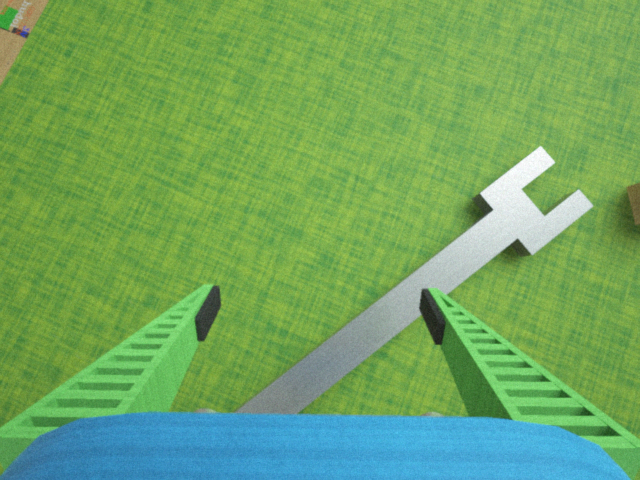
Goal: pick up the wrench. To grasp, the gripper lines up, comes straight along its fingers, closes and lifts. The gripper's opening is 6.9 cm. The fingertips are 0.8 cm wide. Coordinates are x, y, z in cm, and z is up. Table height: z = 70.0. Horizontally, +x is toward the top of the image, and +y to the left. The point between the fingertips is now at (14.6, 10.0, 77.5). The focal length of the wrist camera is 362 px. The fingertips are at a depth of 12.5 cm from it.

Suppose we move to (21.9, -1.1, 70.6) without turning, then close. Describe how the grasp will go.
It swings in the fingers, since they grip too far from its center of mass.

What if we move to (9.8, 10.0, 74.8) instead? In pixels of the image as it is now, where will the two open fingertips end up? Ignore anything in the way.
(234, 416) and (406, 418)

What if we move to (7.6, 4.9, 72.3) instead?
(354, 446) and (503, 448)

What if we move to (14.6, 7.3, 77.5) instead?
(296, 295) and (495, 298)

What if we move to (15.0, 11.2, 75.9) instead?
(202, 284) and (377, 287)
